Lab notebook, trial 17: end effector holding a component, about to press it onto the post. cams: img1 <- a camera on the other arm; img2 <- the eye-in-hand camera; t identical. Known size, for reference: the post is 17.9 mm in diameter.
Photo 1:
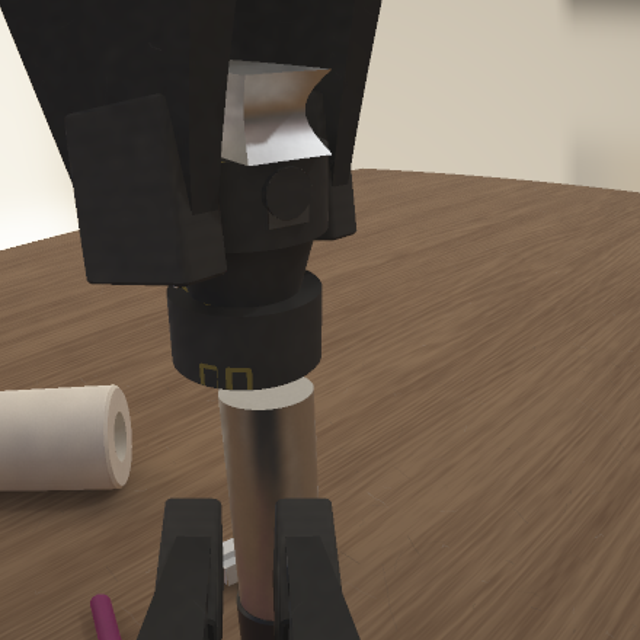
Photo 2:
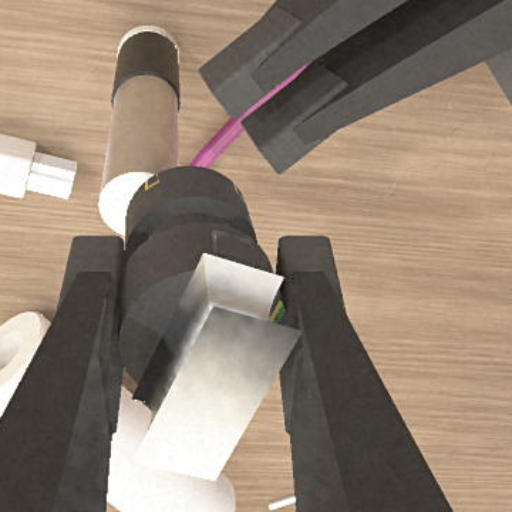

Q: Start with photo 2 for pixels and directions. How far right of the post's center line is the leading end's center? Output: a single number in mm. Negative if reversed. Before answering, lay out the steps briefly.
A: Leading end at [186, 219], post at [139, 205]
Gap along the axis ≈ 11.1 mm
Pushed straight on, it lands at [185, 188]
Its miss has a component of 45.4 px right
Scale that way ≈ 4.57 px/mm
Offset = 45.4 / 4.57 = 9.9 mm
=> 9.9

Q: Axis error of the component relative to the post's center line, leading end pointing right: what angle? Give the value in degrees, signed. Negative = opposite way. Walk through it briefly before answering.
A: Leading end at [186, 219]
30 mm back along its center line: [201, 317]
If it were straight, that would be at [191, 331]
The difference has a component of 9.8 px right
At about 6.08 px/mm, that's 9.8 / 6.08 = 1.6 mm
Its rear end leans asin(1.6 / 30) = 3° that way, so its leading end points left
=> -3

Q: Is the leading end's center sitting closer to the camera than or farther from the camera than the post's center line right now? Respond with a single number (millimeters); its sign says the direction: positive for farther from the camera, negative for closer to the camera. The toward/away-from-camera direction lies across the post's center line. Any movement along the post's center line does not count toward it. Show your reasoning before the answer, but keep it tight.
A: Photo 2: leading end at [186, 219], post at [139, 205]
Photo 1: leading end at [247, 355], post at [265, 389]
Let g be the gap along the axis, d the offset away from photo 2's camera, and s the offset to the right in photo 2
s ≈ 9.9 mm
In photo 2 it looks 2.3 mm out along the axis: 0.59 g + 0.8 d - 0.04 s = 2.3
In photo 1 it looks 6.0 mm out along the axis: 0.92 g + 0.25 d - 0.3 s = 6.0
Solving: g = 11.0 mm, d = -4.8 mm
=> -4.8

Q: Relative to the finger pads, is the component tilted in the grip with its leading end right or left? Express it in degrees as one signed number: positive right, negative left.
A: -6

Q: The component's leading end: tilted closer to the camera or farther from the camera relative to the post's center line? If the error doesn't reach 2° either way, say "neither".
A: Farther

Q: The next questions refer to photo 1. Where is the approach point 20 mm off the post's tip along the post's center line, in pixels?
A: [257, 285]

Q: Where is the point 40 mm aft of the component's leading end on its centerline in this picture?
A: [237, 114]

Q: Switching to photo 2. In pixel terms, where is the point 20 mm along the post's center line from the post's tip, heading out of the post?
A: [136, 267]

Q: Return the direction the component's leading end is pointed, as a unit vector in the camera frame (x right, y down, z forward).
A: [-0.10, -0.40, 0.91]

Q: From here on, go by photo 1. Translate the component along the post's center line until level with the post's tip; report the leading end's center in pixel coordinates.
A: [252, 415]
